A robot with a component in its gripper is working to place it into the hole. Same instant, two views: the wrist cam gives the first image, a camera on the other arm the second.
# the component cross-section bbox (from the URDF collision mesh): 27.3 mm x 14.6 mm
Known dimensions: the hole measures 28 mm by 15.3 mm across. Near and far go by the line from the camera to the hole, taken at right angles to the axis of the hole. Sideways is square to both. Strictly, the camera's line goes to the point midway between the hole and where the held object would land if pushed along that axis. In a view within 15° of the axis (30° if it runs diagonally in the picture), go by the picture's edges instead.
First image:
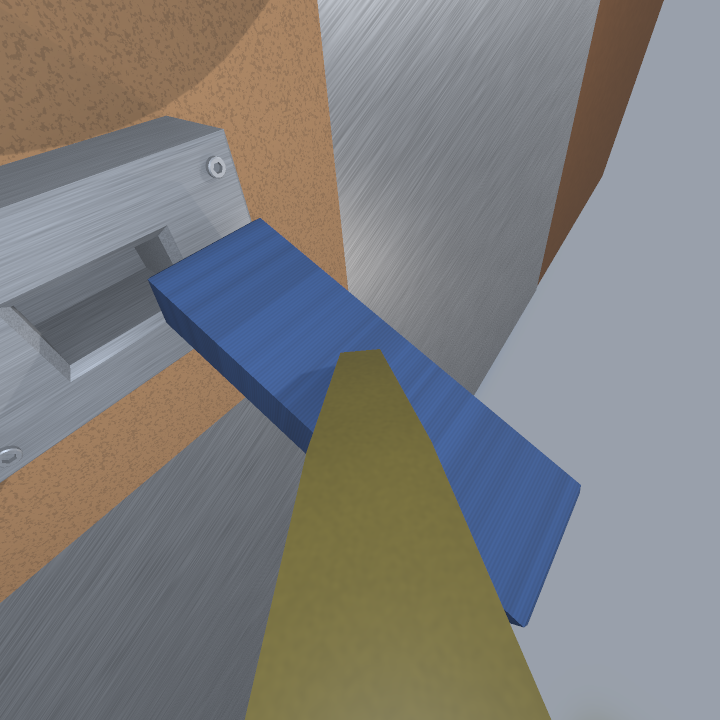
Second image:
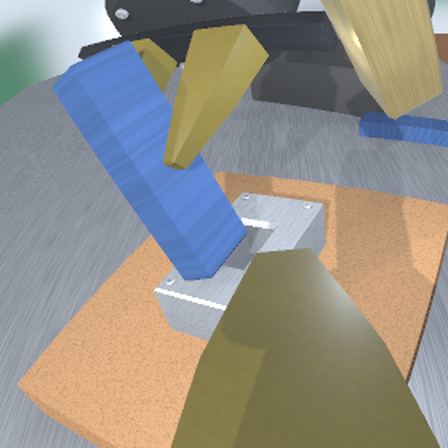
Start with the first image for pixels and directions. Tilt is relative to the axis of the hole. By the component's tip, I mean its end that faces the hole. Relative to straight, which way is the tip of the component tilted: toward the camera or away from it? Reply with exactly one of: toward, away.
toward
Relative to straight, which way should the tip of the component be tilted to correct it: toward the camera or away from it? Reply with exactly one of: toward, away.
away
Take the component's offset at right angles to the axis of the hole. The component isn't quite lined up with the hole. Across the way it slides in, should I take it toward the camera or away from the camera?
toward
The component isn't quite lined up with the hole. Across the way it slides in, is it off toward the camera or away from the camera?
away
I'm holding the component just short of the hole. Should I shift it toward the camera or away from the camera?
I should shift it toward the camera.
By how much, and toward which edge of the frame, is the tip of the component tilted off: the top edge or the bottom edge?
9° toward the top edge
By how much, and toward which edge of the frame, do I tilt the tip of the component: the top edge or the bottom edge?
9° toward the bottom edge
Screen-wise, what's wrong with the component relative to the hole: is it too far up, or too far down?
It's too far up on the screen.
